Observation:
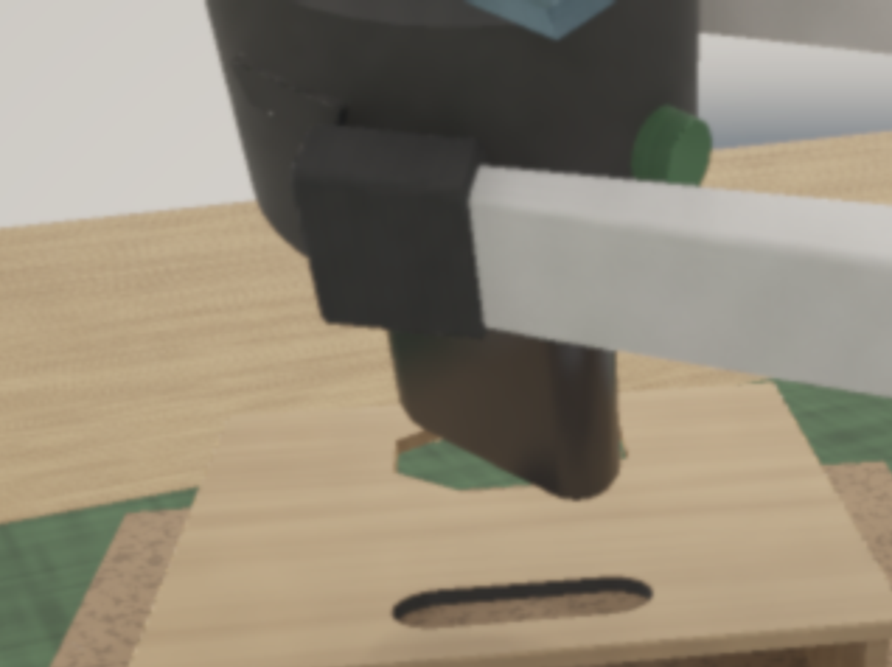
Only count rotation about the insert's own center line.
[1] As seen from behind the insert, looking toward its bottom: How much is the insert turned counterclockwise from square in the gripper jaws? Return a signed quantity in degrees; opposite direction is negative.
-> -28.4
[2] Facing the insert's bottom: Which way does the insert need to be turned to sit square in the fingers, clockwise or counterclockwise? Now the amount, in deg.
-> 28.4° clockwise
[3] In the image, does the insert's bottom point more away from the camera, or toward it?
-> Away
